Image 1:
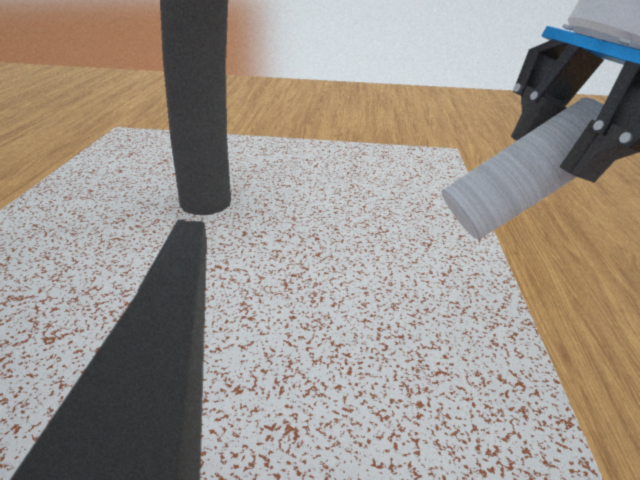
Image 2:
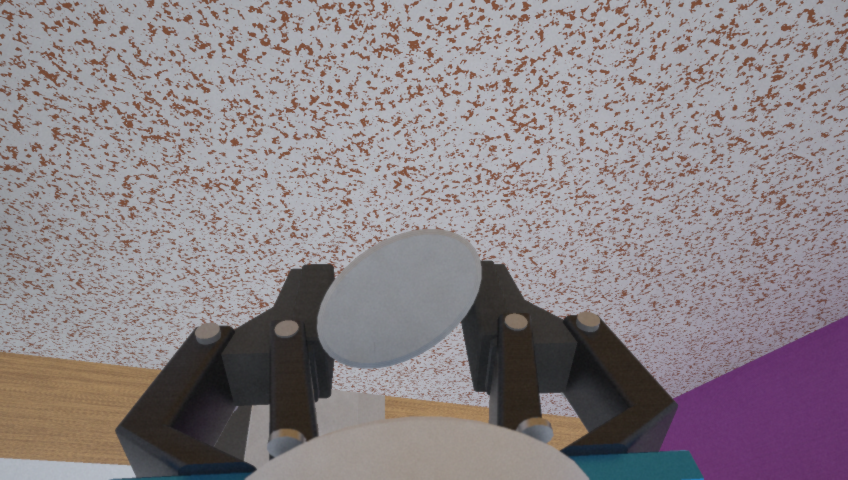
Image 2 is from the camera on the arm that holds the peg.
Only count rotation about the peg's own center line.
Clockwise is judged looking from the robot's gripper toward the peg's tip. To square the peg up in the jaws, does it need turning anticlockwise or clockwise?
clockwise
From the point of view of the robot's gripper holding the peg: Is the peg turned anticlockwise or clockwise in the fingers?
anticlockwise
